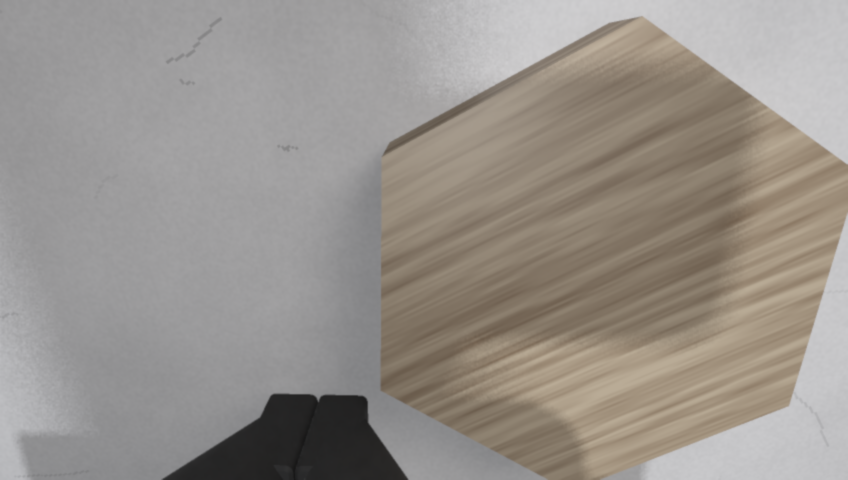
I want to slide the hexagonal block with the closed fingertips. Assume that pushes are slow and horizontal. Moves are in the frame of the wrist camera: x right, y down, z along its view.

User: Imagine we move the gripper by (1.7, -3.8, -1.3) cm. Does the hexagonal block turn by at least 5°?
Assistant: Yes
